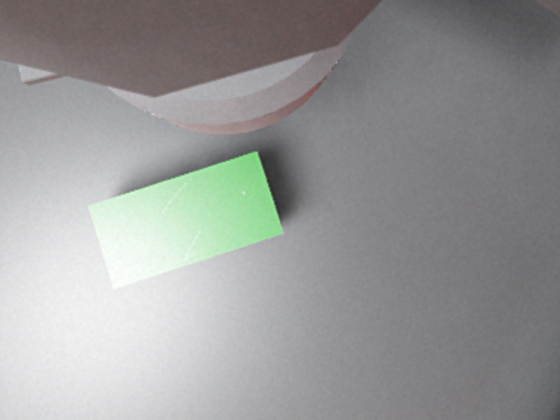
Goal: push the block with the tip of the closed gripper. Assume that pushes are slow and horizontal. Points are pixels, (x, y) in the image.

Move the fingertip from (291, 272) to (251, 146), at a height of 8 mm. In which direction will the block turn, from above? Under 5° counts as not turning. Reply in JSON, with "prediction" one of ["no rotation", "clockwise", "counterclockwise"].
{"prediction": "counterclockwise"}
